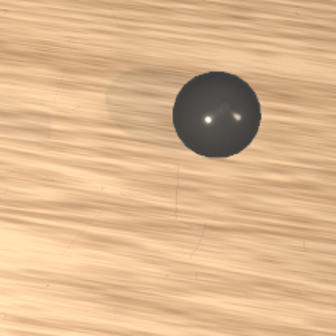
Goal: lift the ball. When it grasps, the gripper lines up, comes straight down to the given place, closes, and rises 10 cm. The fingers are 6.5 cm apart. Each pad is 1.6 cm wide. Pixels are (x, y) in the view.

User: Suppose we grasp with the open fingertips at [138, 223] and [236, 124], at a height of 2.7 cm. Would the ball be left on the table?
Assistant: Yes.
